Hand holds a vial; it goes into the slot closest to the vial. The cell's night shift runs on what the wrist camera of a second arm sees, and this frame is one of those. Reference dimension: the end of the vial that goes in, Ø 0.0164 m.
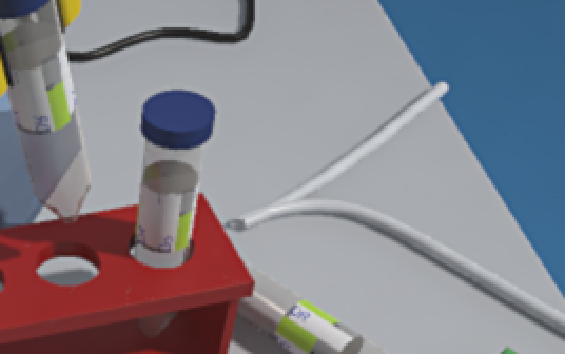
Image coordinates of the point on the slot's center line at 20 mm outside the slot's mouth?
[69, 212]
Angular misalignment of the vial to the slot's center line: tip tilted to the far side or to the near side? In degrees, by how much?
far side, 11 degrees
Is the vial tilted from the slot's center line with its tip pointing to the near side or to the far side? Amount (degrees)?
far side, 11 degrees
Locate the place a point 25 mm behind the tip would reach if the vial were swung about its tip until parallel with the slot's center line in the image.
[72, 147]
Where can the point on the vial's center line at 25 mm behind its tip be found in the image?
[56, 159]
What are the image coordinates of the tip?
[69, 217]
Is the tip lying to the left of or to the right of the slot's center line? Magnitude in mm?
right, 0.1 mm
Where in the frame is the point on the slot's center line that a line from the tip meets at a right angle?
[69, 217]
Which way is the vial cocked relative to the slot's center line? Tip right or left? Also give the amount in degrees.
right, 10 degrees
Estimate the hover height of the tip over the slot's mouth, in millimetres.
17.9 mm
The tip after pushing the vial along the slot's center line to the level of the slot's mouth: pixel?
[68, 263]
